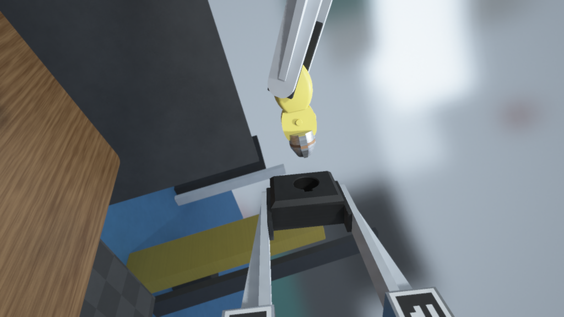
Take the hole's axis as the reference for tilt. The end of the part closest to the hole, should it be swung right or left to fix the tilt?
It should be swung left.
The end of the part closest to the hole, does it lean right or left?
It leans right.
